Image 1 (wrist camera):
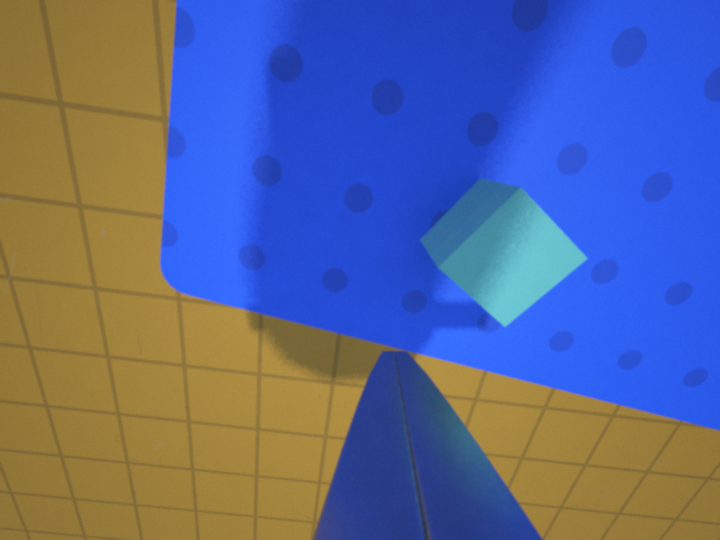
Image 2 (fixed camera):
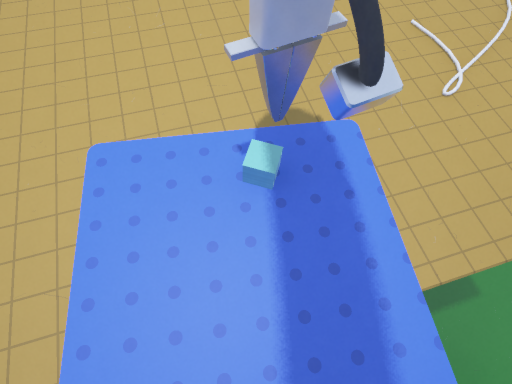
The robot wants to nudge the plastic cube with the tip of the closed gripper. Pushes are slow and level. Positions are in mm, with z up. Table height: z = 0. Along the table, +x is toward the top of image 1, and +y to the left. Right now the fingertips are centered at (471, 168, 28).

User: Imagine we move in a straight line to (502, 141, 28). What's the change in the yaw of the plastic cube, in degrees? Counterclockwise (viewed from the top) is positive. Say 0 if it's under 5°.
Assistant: 0

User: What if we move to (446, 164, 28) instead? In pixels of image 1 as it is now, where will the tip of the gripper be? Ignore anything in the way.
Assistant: (400, 412)

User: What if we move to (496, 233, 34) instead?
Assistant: (197, 304)

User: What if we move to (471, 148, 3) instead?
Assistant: (432, 324)

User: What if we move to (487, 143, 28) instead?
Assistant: (467, 322)
